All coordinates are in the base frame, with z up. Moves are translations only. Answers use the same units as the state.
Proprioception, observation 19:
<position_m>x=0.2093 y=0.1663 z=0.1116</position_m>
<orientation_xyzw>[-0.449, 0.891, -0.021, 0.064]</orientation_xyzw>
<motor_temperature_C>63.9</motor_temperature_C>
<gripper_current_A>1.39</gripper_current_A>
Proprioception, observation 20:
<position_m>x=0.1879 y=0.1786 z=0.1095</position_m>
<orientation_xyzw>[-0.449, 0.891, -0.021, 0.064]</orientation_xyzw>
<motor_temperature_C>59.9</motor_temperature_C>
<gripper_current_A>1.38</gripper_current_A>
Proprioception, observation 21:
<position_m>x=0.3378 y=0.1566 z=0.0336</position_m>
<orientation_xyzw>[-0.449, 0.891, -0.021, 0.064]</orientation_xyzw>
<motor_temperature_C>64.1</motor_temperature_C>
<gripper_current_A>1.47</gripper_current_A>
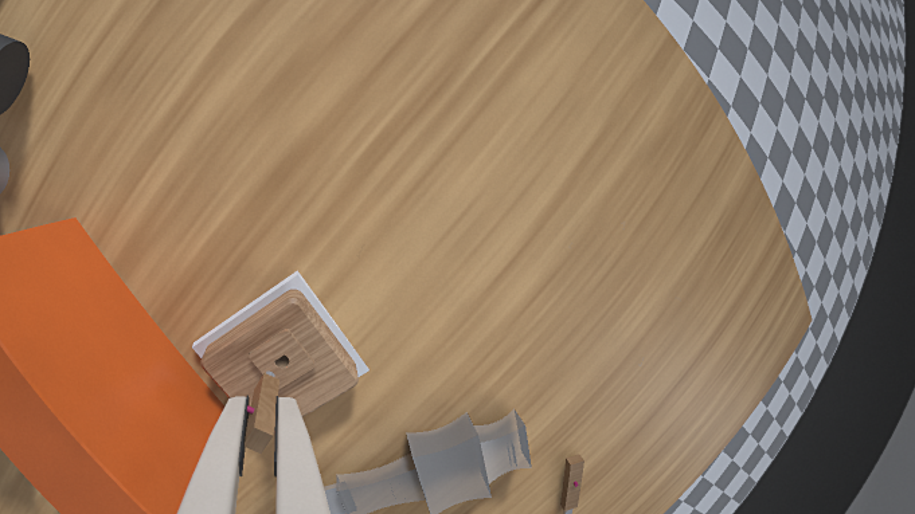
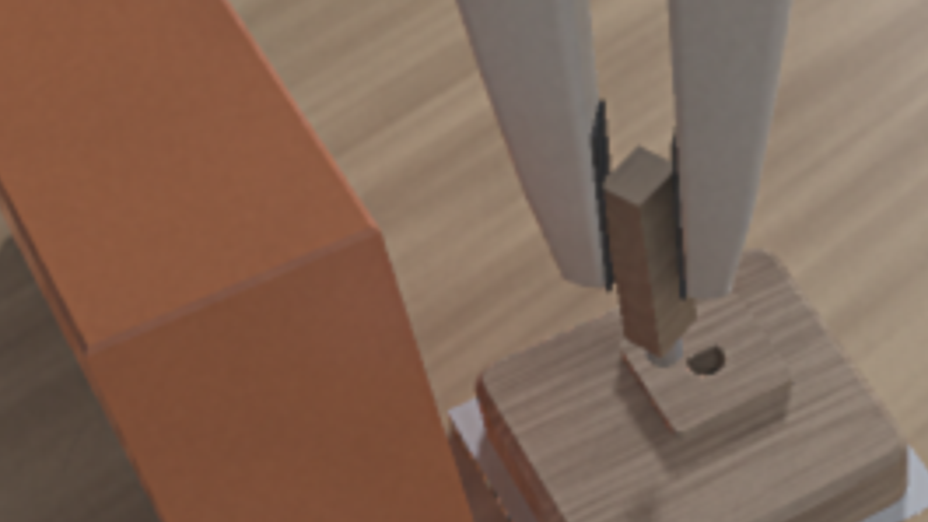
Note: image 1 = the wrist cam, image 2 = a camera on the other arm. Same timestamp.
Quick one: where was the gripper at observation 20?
x=0.1879 y=0.1786 z=0.1095
